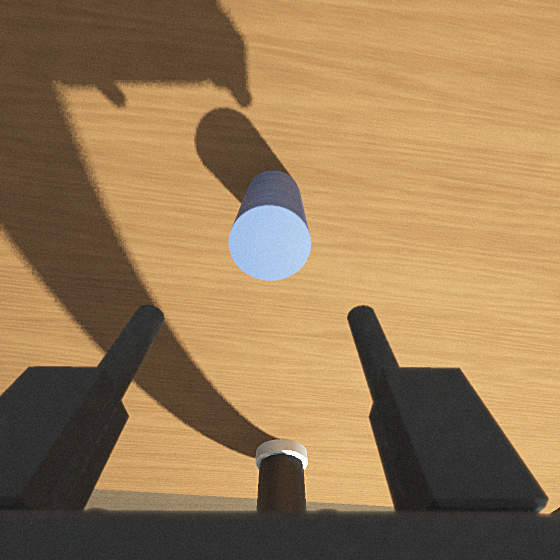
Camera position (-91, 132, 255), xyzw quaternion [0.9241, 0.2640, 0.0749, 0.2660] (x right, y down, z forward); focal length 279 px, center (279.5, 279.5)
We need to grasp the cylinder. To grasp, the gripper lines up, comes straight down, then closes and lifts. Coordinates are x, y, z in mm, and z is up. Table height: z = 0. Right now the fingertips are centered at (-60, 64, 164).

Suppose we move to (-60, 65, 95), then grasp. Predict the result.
It's held firmly, and lifts cleanly.

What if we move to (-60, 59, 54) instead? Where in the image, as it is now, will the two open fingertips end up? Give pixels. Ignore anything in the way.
(214, 225) and (313, 225)

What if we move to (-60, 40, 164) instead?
(147, 348) and (312, 348)

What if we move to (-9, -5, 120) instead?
(223, 367) and (328, 368)

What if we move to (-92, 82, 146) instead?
(122, 223) and (305, 224)

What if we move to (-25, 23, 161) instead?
(206, 389) and (348, 389)

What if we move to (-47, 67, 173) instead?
(192, 336) and (380, 336)

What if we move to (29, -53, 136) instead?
(237, 437) and (333, 437)

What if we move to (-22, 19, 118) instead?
(222, 338) and (334, 338)
